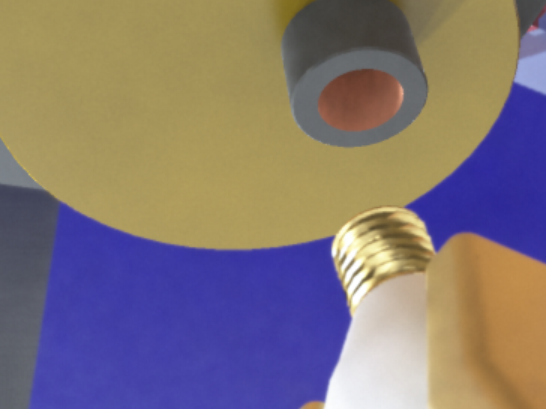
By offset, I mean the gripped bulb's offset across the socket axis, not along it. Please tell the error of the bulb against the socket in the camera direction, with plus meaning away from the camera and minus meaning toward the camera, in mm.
-5.4 mm
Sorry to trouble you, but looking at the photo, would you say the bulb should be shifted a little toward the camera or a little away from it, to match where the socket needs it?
away
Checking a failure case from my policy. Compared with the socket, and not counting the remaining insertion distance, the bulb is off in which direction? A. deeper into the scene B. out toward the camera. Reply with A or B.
B
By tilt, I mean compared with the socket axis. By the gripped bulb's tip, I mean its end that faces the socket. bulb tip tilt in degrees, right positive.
-5.5
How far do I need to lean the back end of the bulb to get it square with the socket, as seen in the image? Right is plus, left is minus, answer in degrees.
-5.5°
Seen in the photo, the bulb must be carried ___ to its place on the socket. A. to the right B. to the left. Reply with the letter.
A
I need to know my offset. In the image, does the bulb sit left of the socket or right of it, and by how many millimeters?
Left of it, 2.4 mm
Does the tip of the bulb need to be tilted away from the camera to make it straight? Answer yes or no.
no
